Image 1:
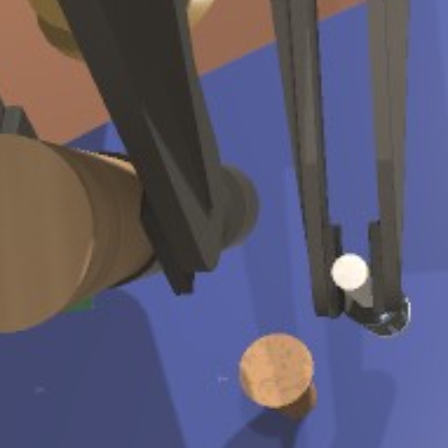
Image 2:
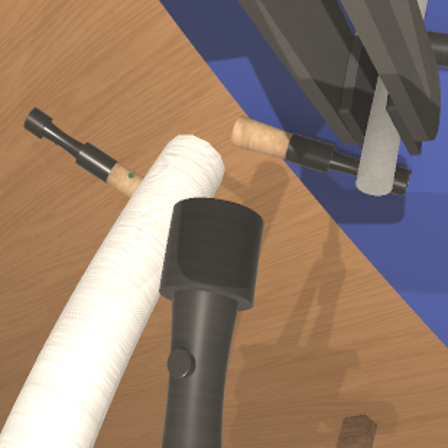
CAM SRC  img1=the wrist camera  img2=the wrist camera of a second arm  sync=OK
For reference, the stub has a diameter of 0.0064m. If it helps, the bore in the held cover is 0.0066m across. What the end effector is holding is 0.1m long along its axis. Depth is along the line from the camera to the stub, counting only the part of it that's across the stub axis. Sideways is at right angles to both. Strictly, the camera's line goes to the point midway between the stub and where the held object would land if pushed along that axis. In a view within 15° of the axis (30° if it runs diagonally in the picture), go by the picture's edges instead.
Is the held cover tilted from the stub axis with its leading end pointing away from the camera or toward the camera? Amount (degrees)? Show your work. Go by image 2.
If it were straight, the held cover would be seen about 63° from end-on
It's seen about 71° from end-on
Its tail end leans 71 - 63 = 8° away from the camera, so its leading end points toward the camera
=> toward, 8°
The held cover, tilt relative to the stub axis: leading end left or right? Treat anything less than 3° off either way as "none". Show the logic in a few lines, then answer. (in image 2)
Leading end at [218, 214]
30 mm back along its center line: [194, 406]
If it were straight, that would be at [178, 399]
The difference has a component of 14.0 px right
At about 6.58 px/mm, that's 14.0 / 6.58 = 2.1 mm
Its tail end leans asin(2.1 / 30) = 4° that way, so its leading end points left
=> left
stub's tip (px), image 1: [349, 271]
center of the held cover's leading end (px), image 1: [215, 206]
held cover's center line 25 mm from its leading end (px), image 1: [184, 210]
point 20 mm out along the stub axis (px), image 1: [339, 260]
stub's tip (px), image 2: [373, 185]
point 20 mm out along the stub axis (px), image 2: [356, 293]
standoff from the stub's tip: 12.0 mm
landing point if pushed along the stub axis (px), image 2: [236, 152]
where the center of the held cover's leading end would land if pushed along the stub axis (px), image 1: [228, 216]
